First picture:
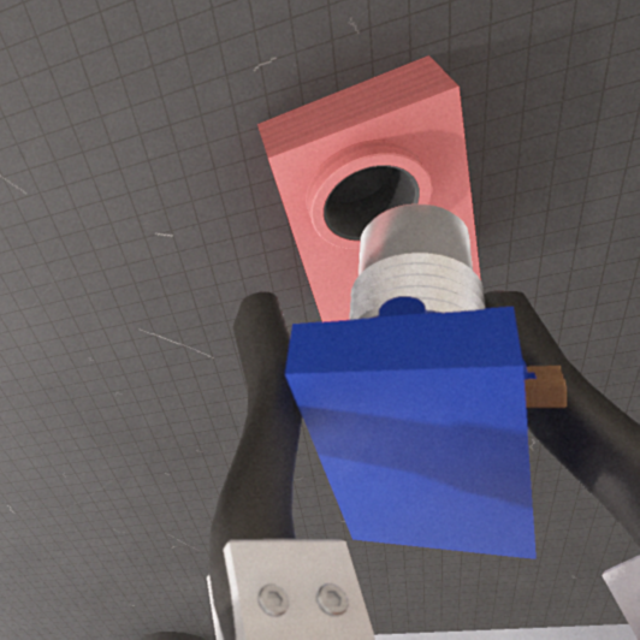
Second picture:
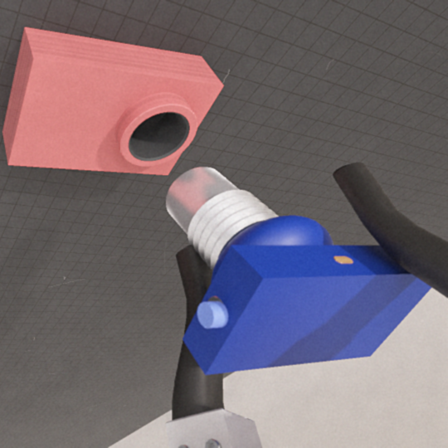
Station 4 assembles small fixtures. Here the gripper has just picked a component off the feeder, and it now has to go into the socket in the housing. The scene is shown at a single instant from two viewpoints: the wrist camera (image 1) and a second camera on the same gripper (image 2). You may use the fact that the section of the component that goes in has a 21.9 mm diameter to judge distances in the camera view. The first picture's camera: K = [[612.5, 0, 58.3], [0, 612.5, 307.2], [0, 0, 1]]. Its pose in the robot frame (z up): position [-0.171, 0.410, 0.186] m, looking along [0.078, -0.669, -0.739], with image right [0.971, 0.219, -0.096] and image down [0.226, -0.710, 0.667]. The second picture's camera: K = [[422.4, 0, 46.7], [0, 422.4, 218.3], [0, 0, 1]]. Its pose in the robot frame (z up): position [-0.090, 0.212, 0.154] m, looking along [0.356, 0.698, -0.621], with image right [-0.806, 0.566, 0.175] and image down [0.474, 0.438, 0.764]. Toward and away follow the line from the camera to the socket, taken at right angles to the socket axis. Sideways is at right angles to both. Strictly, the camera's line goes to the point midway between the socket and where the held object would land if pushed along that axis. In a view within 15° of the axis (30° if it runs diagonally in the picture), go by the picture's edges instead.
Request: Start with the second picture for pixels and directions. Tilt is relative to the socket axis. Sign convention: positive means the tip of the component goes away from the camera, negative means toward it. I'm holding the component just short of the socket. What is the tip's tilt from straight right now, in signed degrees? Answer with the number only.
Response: 11
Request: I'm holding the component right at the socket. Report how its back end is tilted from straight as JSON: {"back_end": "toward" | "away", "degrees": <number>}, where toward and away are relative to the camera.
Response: {"back_end": "toward", "degrees": 11}
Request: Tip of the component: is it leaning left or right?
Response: Left.
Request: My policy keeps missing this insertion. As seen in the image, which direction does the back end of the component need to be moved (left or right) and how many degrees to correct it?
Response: Left, 12 degrees
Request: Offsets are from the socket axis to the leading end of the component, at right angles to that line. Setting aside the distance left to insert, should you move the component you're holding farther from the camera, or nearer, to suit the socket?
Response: Nearer
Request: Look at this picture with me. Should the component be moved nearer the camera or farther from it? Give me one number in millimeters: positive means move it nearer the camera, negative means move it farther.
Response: +6.6 mm
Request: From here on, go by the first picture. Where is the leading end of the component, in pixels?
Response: [412, 239]
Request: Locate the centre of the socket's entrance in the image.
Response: [370, 204]
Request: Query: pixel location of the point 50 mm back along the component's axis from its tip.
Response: [417, 414]
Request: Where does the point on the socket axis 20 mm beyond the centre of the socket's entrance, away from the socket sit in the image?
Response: [392, 248]
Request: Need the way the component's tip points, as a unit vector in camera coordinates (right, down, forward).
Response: [0.34, -0.72, 0.61]
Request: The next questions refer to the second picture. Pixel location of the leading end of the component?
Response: [192, 193]
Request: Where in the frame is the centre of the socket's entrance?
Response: [158, 137]
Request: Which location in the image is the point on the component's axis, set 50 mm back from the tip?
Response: [290, 289]
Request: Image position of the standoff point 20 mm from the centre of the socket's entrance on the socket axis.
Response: [177, 174]
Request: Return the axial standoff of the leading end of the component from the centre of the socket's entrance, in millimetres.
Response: 25.6 mm
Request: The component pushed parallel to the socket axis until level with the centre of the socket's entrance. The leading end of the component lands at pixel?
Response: [167, 146]
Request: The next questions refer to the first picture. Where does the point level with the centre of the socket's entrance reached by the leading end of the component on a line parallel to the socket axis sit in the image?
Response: [380, 183]
